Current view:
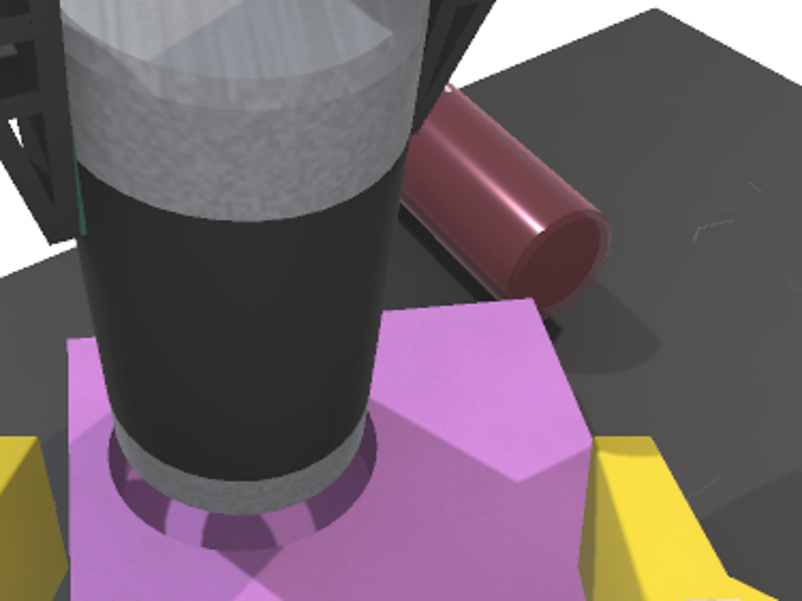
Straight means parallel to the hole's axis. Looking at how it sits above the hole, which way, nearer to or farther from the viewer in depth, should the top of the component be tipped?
Away from the viewer
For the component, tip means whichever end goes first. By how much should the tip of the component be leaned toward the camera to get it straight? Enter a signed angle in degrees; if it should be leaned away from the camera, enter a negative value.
7°
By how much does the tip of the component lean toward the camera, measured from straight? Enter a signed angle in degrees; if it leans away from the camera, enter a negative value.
-7°
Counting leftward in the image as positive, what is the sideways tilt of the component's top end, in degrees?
-2°
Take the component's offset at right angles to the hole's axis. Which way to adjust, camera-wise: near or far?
Near.
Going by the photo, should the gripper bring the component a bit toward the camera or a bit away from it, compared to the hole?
A bit toward the camera, 1.9 mm.
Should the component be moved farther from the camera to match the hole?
No
